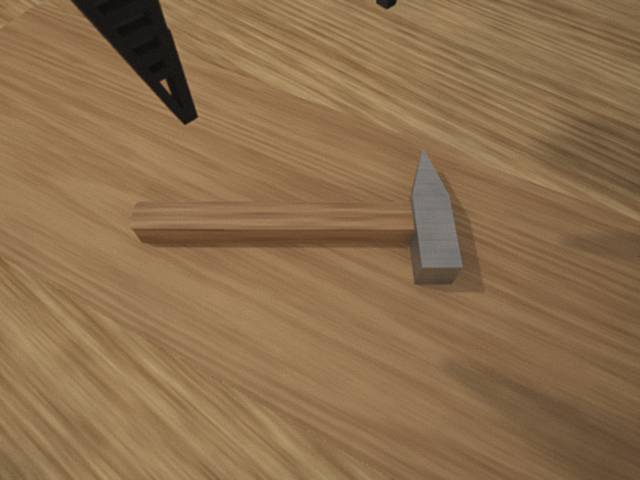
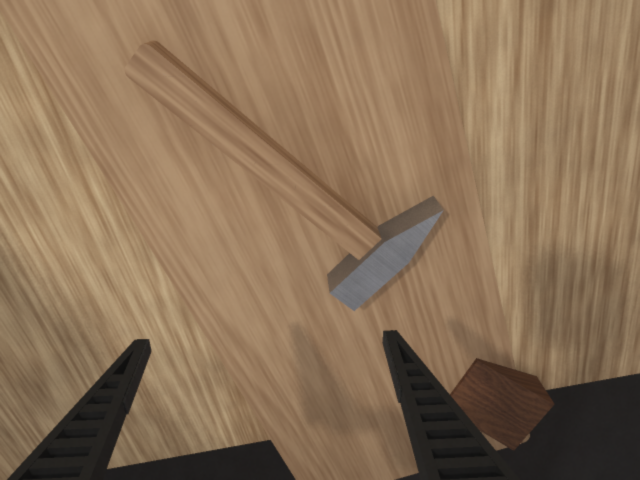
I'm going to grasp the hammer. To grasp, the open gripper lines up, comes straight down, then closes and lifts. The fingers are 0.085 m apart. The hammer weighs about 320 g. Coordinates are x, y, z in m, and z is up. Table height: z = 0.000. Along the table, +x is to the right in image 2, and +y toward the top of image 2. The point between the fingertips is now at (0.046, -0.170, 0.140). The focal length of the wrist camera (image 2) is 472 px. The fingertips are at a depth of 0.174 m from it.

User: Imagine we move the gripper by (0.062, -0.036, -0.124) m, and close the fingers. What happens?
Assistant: It's held firmly, and lifts cleanly.

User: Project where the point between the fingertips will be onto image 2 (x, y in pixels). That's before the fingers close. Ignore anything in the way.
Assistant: (375, 253)

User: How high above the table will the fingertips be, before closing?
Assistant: 0.016 m
